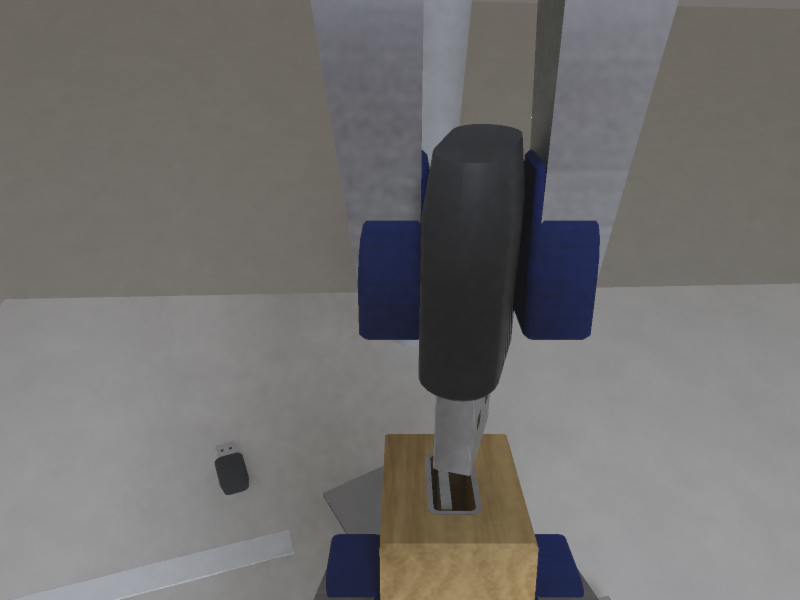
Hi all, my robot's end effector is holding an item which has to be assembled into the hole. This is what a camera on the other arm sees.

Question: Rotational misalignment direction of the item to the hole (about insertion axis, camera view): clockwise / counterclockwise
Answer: clockwise

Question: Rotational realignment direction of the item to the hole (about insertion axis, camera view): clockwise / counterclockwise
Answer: counterclockwise

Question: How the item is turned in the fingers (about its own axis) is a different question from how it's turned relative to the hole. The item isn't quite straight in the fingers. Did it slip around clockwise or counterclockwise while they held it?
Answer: It slipped around clockwise, 16 degrees.

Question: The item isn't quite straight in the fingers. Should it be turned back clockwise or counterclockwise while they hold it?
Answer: It should be turned back counterclockwise, 16 degrees.

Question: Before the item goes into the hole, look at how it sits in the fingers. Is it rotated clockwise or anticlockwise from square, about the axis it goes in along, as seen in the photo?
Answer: It's rotated clockwise from square.

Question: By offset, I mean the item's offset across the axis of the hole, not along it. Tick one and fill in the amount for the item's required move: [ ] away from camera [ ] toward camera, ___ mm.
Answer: Away from camera, 4.0 mm

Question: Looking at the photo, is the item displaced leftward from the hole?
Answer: No

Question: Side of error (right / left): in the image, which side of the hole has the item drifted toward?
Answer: Right

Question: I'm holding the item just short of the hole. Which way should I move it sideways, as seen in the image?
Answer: Left.

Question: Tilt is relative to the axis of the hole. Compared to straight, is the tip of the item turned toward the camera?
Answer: No

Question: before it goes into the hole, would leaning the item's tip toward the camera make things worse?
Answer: no
